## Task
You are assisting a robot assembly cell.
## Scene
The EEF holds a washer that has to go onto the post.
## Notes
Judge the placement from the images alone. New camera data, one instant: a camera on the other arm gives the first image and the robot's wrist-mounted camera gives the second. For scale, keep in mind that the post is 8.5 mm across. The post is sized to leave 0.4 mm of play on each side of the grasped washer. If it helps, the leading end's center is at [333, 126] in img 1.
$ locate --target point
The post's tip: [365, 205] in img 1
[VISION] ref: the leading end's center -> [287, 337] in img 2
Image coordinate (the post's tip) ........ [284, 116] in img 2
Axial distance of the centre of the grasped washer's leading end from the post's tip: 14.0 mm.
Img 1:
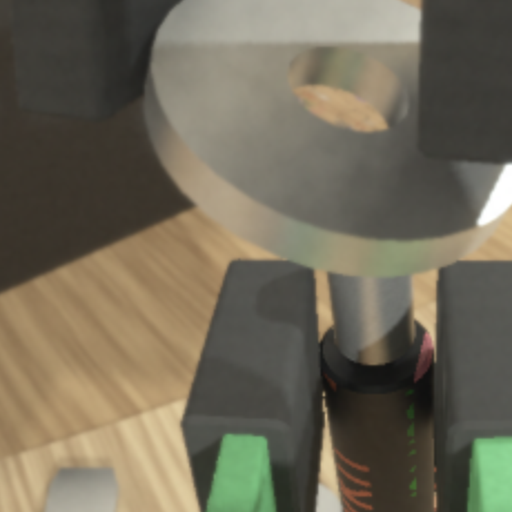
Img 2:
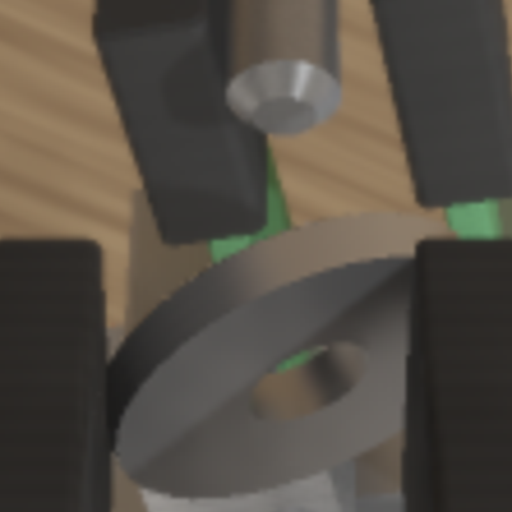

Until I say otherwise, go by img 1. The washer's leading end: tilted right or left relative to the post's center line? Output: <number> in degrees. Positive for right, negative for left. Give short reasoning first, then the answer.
Leading end at [333, 126]
10 mm back along its center line: [374, 22]
If it were straight, that would be at [323, 7]
The difference has a component of 49.1 px right
At about 14.31 px/mm, that's 49.1 / 14.31 = 3.4 mm
Its tail end leans asin(3.4 / 10) = 20° that way, so its leading end points left
So: -20
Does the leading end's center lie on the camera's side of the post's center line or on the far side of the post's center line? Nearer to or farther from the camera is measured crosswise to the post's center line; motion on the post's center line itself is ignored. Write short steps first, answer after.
Img 1: leading end at [333, 126], post at [365, 205]
Img 2: leading end at [287, 337], post at [284, 116]
Let g be the gap along the axis, d the offset away from img 1's camera, and s the offset to the right in img 1
s ≈ -2.1 mm
In img 1 it looks 6.2 mm out along the axis: 0.78 g + 0.63 d + 0.01 s = 6.2
In img 2 it looks 15.9 mm out along the axis: 0.79 g - 0.59 d - 0.17 s = 15.9
Solving: g = 14.1 mm, d = -7.5 mm
So: Camera's side
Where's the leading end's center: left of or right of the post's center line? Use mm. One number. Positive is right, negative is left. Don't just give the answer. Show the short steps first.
Leading end at [333, 126], post at [365, 205]
Gap along the axis ≈ 14.0 mm
Pushed straight on, it lands at [345, 262]
Its miss has a component of 23.7 px left
Scale that way ≈ 11.26 px/mm
Offset = 23.7 / 11.26 = 2.1 mm
So: -2.1
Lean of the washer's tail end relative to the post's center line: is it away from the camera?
No
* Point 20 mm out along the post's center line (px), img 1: [352, 10]
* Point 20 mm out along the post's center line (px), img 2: [286, 349]
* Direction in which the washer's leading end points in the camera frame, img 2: [-0.37, -0.73, 0.57]
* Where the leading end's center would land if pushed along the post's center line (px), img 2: [286, 179]
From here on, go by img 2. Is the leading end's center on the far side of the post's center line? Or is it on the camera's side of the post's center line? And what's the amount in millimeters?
Far side, 7.8 mm
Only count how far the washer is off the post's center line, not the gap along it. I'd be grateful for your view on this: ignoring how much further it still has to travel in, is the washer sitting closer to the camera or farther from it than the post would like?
farther
